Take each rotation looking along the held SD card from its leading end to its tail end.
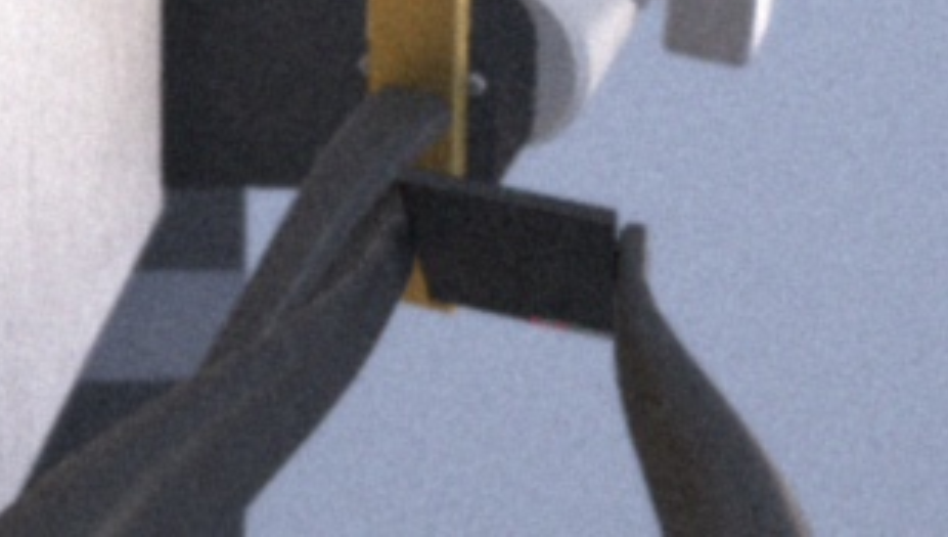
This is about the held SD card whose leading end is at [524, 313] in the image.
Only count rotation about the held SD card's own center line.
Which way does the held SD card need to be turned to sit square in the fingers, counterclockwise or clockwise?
Clockwise

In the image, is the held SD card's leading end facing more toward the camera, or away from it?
Away

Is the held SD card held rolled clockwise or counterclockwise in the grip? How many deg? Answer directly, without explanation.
11° counterclockwise
